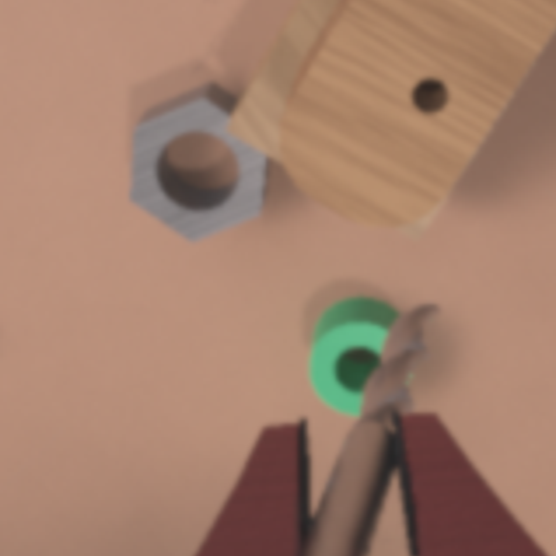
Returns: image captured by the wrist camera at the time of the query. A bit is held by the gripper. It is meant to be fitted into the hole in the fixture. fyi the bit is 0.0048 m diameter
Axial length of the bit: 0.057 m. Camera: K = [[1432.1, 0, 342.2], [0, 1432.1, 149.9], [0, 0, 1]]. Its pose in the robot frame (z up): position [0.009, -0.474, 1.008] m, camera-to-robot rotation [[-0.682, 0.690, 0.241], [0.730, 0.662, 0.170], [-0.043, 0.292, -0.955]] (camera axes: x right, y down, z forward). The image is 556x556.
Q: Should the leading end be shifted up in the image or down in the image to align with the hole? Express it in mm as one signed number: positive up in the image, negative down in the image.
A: 1.5

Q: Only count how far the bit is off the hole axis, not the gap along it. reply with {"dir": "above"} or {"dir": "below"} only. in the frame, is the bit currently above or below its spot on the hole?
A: {"dir": "below"}

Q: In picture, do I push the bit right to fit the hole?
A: Yes

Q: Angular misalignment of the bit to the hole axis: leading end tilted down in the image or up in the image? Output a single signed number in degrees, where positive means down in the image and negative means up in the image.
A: 3

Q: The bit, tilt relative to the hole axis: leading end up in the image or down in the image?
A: Down

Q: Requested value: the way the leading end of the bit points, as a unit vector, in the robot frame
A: [-0.06, 0.13, -0.99]

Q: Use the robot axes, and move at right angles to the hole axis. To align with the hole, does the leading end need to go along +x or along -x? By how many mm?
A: -x, 2.8 mm

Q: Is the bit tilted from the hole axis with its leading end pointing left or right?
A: Right

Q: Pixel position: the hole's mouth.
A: (430, 96)

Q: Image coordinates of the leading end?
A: (419, 314)

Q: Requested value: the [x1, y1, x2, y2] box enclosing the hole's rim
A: [411, 77, 449, 114]

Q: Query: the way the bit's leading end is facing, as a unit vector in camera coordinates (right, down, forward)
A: [0.18, -0.24, 0.95]

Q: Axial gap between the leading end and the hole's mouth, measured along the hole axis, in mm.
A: Unclear from nearly end-on: about 69 to 93 mm. A look from the side would help.

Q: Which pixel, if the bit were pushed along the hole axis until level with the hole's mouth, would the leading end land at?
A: (414, 104)

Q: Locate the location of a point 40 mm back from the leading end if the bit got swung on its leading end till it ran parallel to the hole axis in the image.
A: (423, 519)
